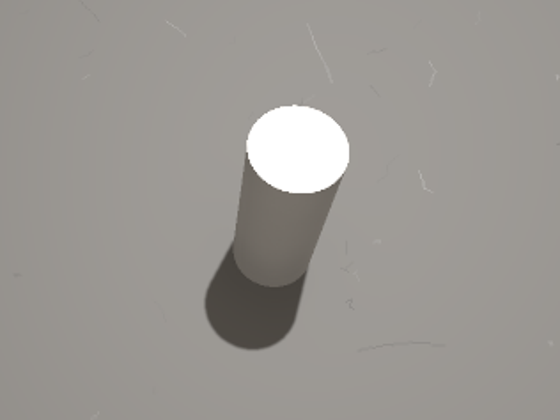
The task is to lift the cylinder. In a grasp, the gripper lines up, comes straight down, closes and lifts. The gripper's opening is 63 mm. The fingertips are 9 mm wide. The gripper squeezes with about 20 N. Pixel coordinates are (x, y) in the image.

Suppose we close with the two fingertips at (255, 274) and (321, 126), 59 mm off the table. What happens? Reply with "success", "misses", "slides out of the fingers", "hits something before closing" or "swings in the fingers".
success
